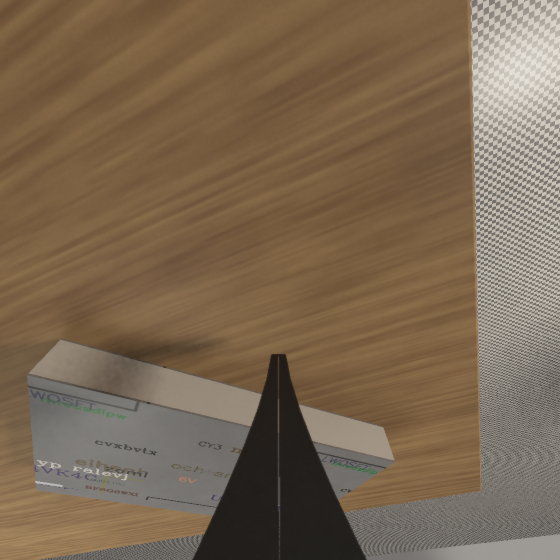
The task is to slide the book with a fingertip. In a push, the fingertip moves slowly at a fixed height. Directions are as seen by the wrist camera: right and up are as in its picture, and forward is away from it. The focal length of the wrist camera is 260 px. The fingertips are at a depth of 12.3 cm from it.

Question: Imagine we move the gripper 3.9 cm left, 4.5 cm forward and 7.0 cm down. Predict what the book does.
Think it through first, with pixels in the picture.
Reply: The push goes from (278, 358) to (217, 446).
In the picture, it goes mostly down.
The center of mass is at (209, 458). Projected to the push's height, it's at (207, 466).
The push's line passes through the center of mass.
Pushing down, through the center of mass, slides it with almost no turn.
Answer: It slides along with almost no turn.
